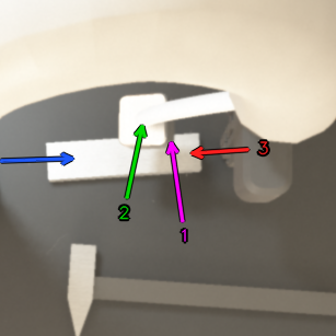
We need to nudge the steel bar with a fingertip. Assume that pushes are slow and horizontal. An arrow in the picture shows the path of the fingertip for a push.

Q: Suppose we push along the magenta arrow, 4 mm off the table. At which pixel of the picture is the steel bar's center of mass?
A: [123, 157]

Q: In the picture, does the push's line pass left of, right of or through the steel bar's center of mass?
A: Right of it

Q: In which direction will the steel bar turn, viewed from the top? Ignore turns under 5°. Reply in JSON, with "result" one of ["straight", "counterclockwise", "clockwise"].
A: {"result": "counterclockwise"}
